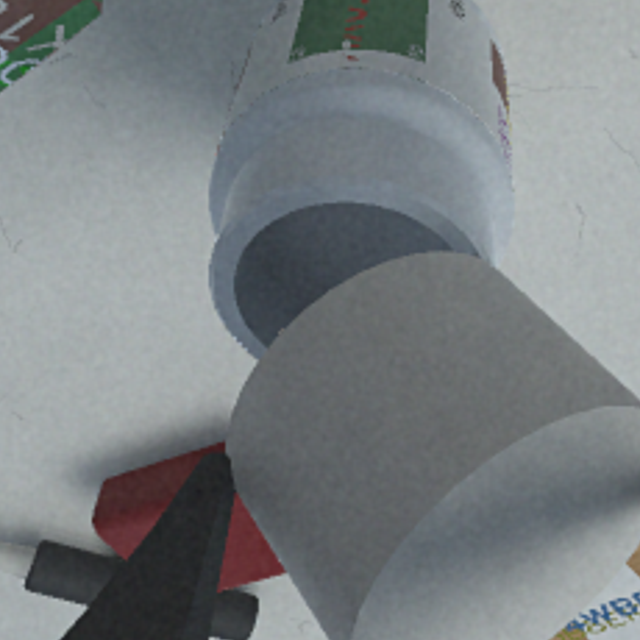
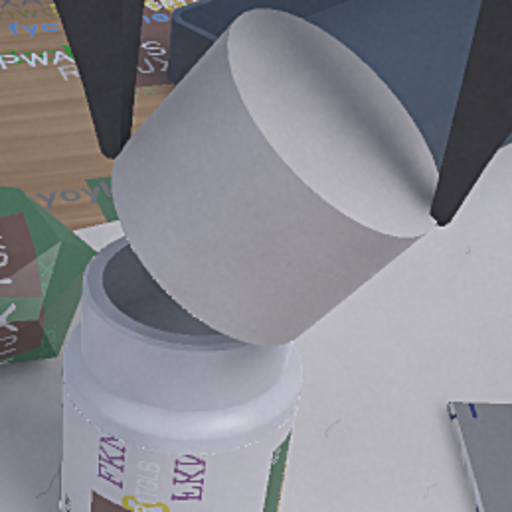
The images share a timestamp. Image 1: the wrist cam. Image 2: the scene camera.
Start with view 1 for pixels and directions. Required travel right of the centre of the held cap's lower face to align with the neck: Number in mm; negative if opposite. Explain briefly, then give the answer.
Leading end at (382, 394), neck at (352, 297)
Gap along the axis ≈ 12.5 mm
Pushed straight on, it lands at (388, 324)
Its miss has a component of 38.2 px right
Scale that way ≈ 7.81 px/mm
Offset = 38.2 / 7.81 = 4.9 mm
Answer: -4.9

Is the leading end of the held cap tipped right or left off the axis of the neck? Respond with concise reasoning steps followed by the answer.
Leading end at (382, 394)
20 mm back along its center line: (477, 508)
If it were straight, that would be at (372, 533)
The difference has a component of 103.4 px right
At about 9.32 px/mm, that's 103.4 / 9.32 = 11.1 mm
Its back end leans asin(11.1 / 20) = 34° that way, so its leading end points left
Answer: Left

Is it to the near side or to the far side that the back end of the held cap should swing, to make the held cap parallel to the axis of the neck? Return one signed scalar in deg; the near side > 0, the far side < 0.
-5

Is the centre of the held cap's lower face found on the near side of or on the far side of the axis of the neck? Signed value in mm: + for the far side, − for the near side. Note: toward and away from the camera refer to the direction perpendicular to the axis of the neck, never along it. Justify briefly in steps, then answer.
View 1: leading end at (382, 394), neck at (352, 297)
View 2: leading end at (216, 237), neck at (190, 281)
Let g be the gap along the axis, d the offset away from view 1's camera, and s the offset to the right in view 1
s ≈ 4.9 mm
In view 1 it looks 11.2 mm out along the axis: 0.67 g + 0.74 d - 0.02 s = 11.2
In view 2 it looks 7.3 mm out along the axis: 0.82 g - 0.54 d - 0.18 s = 7.3
Solving: g = 12.5 mm, d = 3.9 mm
Answer: 3.9
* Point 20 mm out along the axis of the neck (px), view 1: (338, 415)
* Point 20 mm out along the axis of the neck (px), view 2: (201, 176)
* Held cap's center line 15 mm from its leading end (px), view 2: (278, 178)
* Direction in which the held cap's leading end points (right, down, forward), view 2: [-0.56, 0.47, 0.68]
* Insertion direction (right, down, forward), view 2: [-0.04, 0.73, 0.69]
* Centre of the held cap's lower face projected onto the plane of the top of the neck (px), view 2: (209, 302)

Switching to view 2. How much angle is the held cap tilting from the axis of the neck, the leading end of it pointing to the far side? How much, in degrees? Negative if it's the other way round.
7
